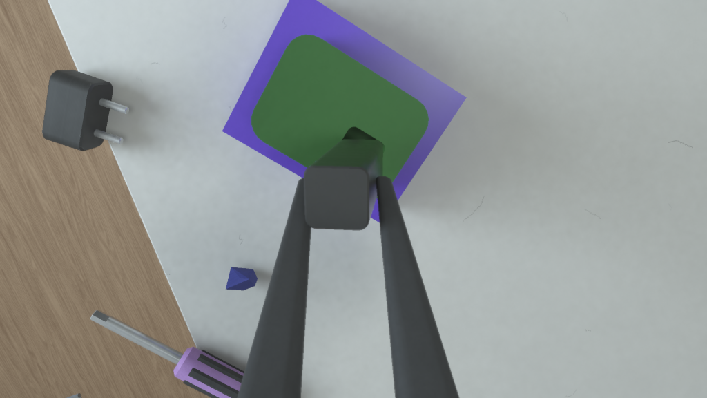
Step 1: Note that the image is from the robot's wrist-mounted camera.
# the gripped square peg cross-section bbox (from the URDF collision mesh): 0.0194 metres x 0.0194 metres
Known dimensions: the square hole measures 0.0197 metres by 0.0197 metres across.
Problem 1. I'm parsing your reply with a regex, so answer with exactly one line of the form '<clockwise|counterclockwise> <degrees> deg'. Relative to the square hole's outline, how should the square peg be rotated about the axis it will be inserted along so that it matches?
clockwise 32 deg

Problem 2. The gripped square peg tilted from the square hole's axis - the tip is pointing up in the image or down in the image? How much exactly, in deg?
down, 2°

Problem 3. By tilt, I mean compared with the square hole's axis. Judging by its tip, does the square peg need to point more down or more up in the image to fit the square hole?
up

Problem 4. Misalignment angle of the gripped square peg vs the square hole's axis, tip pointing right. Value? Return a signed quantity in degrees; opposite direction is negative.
7

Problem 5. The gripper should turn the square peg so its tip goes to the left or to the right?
So the tip goes to the left.

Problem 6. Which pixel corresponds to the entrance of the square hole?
(358,153)

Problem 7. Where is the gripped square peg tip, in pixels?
(360,161)

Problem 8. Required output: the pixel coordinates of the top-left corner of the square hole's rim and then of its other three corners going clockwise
(351,123), (387,146), (365,181), (329,160)

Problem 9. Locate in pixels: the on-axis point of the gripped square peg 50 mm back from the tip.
(342,189)

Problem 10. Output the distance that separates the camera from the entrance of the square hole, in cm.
20.4 cm

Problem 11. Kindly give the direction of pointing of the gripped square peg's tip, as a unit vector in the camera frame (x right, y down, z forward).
[0.13, -0.26, 0.96]

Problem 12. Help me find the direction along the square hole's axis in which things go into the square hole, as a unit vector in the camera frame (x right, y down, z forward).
[0.02, -0.29, 0.96]

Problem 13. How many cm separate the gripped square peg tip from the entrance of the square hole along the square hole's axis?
Hard to tell when looking along the axis: about 0.30 to 2.50 cm. A look from the side would help.

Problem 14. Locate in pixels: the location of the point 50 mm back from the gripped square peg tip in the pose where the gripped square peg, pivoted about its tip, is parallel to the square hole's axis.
(360,194)

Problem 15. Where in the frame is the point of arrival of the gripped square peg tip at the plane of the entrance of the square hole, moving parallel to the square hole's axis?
(360,154)
